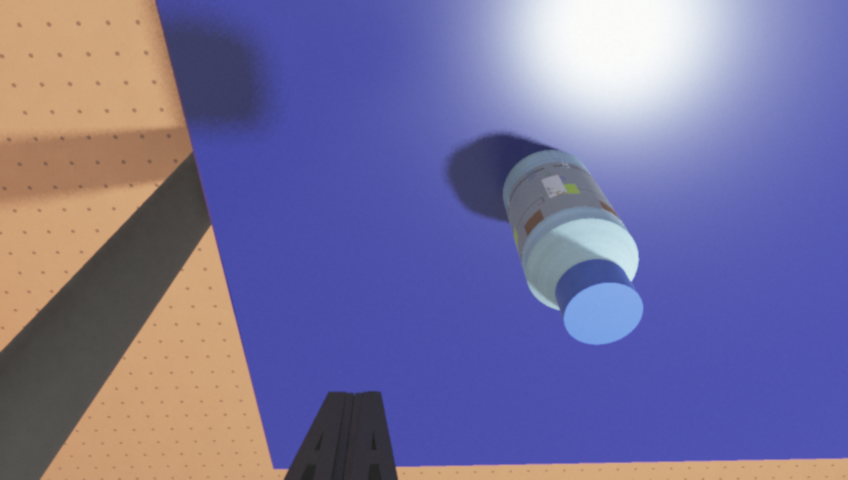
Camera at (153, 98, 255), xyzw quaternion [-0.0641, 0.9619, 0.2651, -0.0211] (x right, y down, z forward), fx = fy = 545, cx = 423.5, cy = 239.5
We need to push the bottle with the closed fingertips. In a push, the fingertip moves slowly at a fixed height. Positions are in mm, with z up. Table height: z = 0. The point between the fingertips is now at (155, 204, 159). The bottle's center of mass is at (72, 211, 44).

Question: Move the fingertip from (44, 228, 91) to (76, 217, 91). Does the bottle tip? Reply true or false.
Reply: true
